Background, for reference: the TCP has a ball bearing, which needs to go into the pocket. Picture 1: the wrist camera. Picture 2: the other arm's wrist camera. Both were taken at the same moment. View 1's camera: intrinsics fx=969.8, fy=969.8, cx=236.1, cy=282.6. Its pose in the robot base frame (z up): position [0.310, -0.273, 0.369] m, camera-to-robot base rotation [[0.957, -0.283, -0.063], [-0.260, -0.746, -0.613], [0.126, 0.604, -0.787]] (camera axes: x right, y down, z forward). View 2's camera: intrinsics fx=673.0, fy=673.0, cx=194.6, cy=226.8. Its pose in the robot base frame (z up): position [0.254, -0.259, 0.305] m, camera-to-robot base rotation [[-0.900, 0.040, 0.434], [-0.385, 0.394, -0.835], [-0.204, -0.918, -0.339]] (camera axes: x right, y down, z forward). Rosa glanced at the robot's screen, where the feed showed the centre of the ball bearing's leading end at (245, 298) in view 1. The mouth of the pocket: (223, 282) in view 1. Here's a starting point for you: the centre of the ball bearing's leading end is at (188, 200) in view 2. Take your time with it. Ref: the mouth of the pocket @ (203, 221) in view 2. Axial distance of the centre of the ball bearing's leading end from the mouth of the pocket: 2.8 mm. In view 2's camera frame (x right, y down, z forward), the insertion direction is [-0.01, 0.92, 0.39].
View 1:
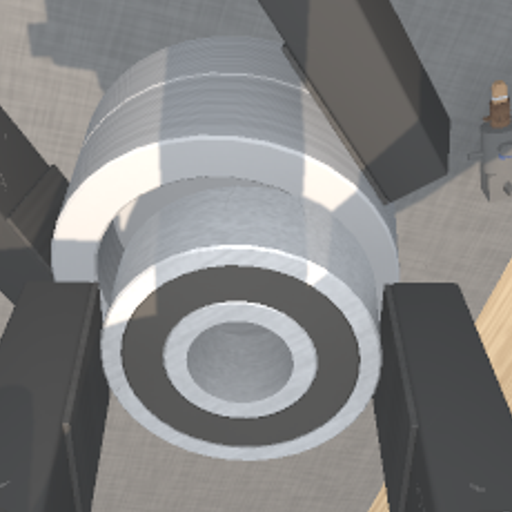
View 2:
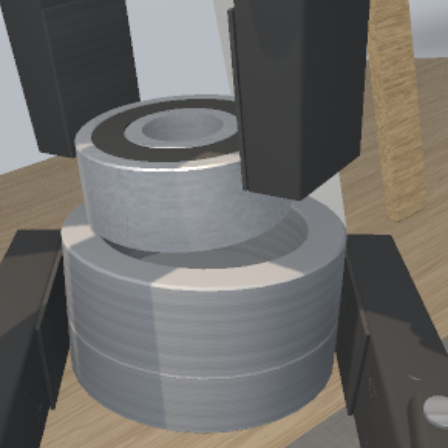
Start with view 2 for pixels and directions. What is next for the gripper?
Tilt the ball bearing's back end 5° right and 5° farther from the camera, pivoting on its leading end. Shift the ball bearing 2 mm right and 2 mm closer to the camera. Then push it straight in.
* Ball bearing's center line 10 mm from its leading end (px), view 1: (241, 348)
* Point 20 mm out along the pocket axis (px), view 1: (209, 398)
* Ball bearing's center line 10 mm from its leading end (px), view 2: (184, 143)
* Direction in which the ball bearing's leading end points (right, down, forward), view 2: [0.07, 0.88, 0.47]
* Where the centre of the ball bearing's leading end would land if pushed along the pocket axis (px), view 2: (188, 216)
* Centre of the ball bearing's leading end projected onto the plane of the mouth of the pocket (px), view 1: (246, 283)
